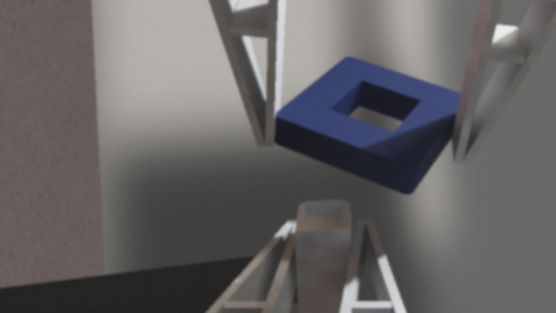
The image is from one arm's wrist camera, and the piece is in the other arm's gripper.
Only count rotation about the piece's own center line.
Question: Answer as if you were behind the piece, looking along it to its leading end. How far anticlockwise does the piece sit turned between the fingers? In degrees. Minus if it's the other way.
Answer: -25.2
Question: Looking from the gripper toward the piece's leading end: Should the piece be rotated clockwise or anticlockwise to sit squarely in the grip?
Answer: anticlockwise
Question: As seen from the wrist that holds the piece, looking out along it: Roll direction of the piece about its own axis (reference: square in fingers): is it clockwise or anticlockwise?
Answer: clockwise
